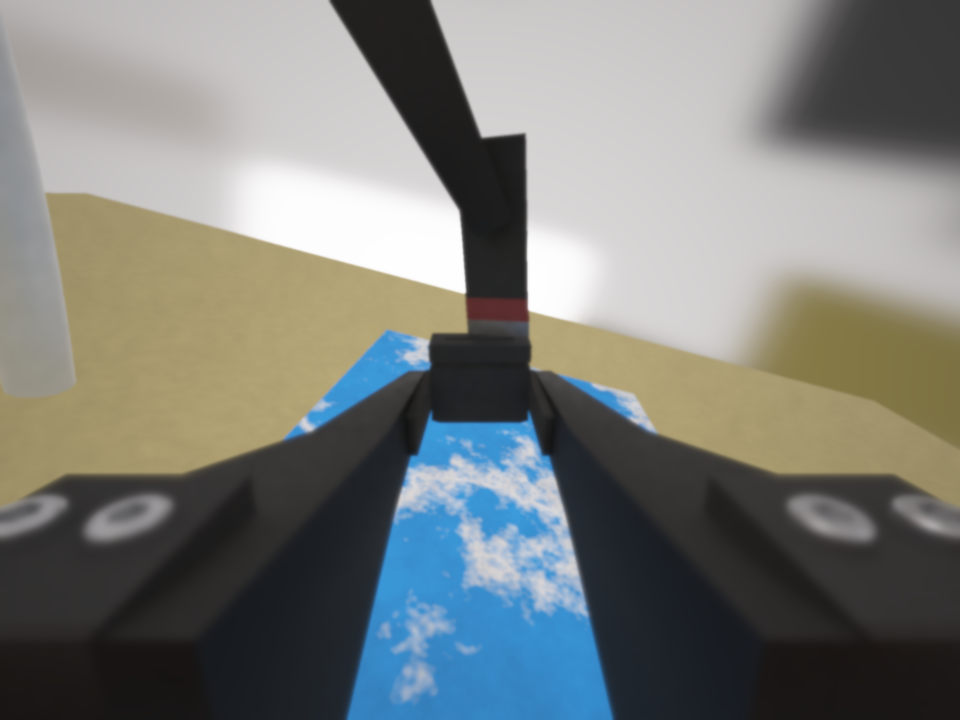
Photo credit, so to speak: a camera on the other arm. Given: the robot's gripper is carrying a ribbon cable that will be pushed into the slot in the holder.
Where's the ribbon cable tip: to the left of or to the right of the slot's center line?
Right
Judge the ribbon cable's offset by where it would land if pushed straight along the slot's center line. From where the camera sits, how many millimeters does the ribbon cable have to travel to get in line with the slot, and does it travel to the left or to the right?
4.8 mm, to the left
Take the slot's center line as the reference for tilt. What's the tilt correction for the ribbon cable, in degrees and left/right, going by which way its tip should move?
3° left
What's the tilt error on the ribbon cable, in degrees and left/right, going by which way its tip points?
3° right
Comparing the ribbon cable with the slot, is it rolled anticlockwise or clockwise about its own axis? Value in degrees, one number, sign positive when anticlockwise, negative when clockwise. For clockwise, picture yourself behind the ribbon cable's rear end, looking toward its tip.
-19
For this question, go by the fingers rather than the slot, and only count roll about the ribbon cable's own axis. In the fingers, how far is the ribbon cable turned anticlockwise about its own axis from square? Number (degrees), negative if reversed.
-19
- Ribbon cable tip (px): (498, 334)
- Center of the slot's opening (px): (480, 338)
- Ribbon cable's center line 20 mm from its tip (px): (494, 259)
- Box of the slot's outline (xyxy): [446, 337, 513, 338]
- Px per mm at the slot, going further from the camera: 1.2
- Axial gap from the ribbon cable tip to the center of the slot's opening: 0.6 mm
